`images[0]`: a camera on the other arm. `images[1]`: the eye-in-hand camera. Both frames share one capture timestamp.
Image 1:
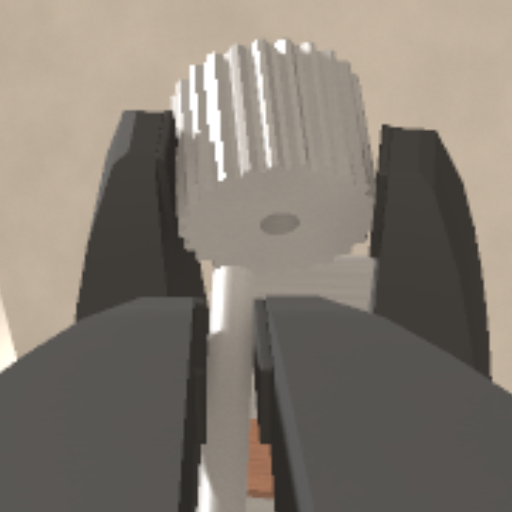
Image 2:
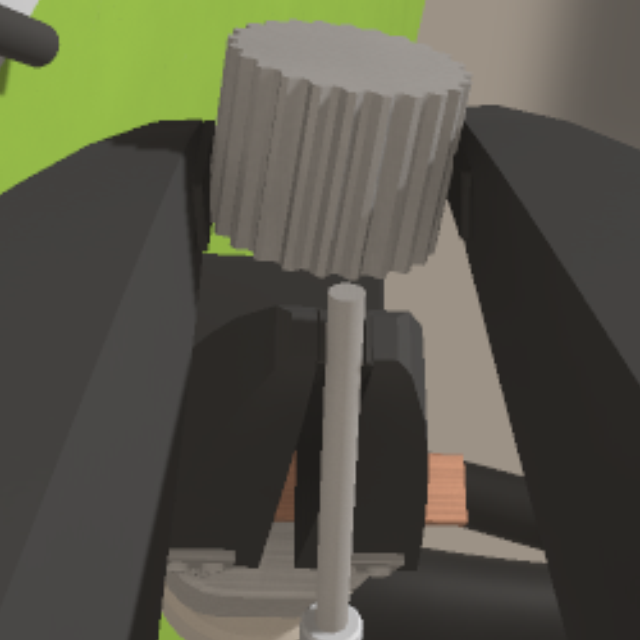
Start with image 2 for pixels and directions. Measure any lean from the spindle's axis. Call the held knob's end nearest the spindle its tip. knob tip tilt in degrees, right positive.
-7

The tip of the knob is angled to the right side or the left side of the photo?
It is angled to the left side.

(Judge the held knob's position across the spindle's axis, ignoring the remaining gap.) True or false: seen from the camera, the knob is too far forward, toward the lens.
True

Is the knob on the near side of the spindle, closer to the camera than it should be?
Yes

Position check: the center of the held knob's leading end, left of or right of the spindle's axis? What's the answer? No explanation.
Left

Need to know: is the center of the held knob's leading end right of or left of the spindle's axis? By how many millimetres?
Left, 3.9 mm

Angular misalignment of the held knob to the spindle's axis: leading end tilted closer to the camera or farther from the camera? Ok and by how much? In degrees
Closer, 1 degree
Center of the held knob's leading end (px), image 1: (279, 224)
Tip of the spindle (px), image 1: (234, 277)
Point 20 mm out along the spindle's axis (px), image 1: (241, 147)
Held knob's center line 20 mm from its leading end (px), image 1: (266, 114)
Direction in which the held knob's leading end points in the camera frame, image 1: [0.06, 0.87, -0.49]
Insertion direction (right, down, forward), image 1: [-0.07, 0.87, -0.49]
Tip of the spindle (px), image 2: (346, 292)
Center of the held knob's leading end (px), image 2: (320, 223)
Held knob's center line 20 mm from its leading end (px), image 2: (347, 72)
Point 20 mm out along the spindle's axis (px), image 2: (352, 166)
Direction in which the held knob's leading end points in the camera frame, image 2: [-0.16, 0.92, 0.35]
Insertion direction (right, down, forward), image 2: [-0.03, 0.93, 0.36]
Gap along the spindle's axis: 19.2 mm
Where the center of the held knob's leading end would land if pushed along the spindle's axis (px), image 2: (316, 354)
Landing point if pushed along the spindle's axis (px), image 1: (275, 341)

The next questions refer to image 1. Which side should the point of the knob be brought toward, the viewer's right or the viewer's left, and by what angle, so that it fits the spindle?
The viewer's left, 7°

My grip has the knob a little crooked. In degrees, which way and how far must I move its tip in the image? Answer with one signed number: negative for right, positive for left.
7°

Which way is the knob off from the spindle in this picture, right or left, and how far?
Right, 5.7 mm

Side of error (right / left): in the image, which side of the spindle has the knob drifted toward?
Right
